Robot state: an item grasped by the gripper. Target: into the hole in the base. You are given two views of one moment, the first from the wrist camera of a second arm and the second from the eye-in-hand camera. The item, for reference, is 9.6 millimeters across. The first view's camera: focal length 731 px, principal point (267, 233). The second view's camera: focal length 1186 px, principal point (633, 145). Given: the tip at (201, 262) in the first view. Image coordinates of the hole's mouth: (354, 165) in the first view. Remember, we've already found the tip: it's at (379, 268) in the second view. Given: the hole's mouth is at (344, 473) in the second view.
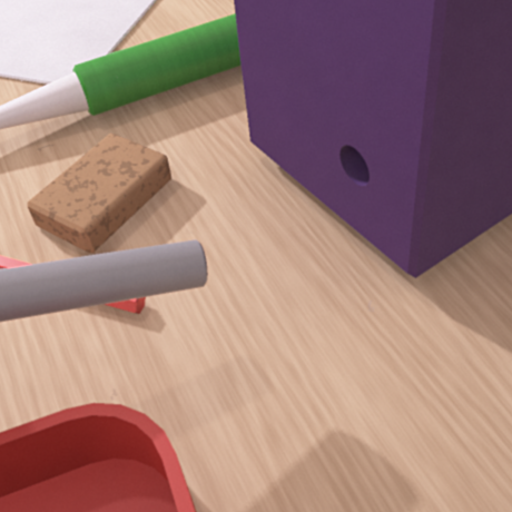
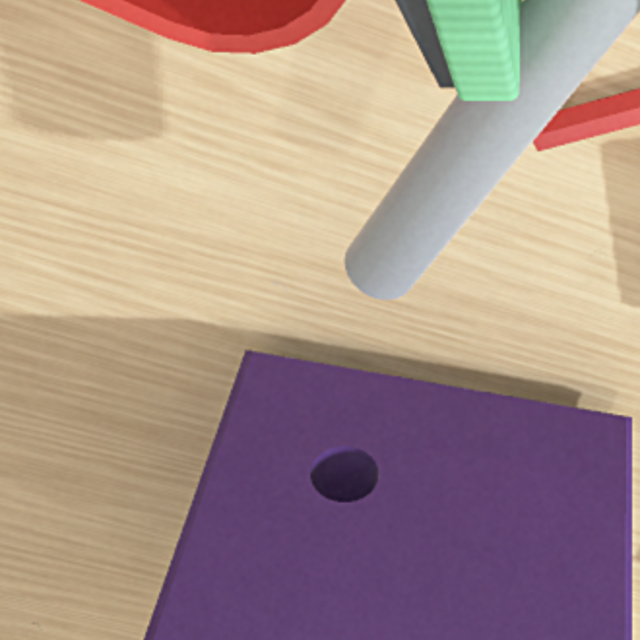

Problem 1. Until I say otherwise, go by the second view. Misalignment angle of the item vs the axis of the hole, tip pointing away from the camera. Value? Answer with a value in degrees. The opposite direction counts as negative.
13

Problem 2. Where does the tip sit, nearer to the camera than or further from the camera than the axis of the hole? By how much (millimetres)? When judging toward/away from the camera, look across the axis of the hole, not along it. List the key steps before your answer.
The second view: tip at (379, 268), hole at (344, 473)
The first view: tip at (201, 262), hole at (354, 165)
Let g be the gap along the axis, d the offset away from the second view's camera, and s the offset to the right in the second view
s ≈ -0.5 mm
In the second view it looks 25.5 mm out along the axis: 0.59 g + 0.81 d = 25.5
In the first view it looks 35.6 mm out along the axis: 0.87 g + 0.36 d + 0.34 s = 35.6
Solving: g = 40.2 mm, d = 2.2 mm
Answer: 2.2 mm further

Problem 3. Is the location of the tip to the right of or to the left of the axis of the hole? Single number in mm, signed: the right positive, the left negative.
-0.5

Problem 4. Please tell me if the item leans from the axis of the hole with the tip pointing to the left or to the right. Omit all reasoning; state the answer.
Left
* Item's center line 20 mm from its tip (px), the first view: (100, 279)
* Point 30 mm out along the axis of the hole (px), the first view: (241, 230)
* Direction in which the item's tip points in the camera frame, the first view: [0.93, -0.14, 0.33]
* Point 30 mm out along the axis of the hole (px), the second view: (370, 335)
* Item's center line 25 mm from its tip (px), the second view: (458, 165)
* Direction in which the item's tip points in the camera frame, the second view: [-0.50, 0.54, 0.67]
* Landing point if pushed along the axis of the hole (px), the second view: (343, 461)
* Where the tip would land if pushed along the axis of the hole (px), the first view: (356, 173)

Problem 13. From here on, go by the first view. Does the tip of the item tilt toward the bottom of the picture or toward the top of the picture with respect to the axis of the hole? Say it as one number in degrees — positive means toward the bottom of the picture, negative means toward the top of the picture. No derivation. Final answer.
20

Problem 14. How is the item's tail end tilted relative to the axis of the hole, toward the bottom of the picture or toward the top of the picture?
Up
